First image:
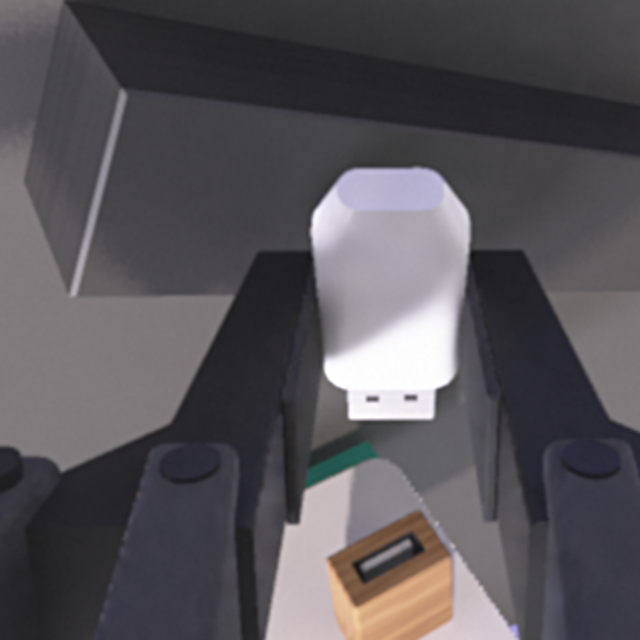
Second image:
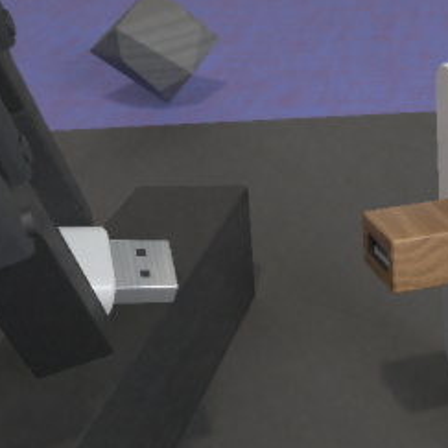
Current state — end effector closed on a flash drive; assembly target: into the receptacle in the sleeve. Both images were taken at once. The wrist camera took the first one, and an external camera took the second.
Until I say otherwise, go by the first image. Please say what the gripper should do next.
Swing the flash drive's rear end 2° left and 11° away from the camera, pivoting on its leading end. Twist it 29° counterclockwise, as seen from its rear end. Move the flash drive 2.5 mm left and 1.9 mm away from the camera. Then guide it straight in.
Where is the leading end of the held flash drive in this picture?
[391, 405]
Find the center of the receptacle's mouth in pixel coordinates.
[388, 556]
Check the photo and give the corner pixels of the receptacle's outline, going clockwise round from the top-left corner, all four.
[350, 562], [412, 529], [426, 550], [363, 585]
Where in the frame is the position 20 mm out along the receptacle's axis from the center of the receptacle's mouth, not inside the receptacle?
[381, 484]
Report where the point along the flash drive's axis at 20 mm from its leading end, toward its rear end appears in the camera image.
[391, 324]
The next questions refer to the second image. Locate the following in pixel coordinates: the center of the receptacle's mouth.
[377, 252]
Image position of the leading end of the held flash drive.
[171, 270]
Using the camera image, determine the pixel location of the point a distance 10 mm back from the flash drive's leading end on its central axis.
[117, 271]
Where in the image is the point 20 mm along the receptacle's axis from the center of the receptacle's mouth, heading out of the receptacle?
[279, 269]
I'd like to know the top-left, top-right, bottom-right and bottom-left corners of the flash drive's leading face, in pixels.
[168, 239], [178, 287], [173, 303], [163, 255]
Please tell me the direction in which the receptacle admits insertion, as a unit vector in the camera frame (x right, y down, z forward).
[0.91, -0.12, 0.39]
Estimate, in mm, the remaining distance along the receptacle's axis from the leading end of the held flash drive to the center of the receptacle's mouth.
40.5 mm
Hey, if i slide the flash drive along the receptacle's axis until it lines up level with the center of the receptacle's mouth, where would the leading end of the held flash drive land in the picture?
[374, 237]
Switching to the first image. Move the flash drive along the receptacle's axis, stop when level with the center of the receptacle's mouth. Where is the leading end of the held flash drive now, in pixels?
[403, 565]
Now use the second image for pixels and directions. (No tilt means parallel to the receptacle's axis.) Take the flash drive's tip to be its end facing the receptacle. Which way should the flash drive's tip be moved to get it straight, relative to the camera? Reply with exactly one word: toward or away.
toward
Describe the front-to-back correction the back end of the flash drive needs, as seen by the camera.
Leaning away from the camera
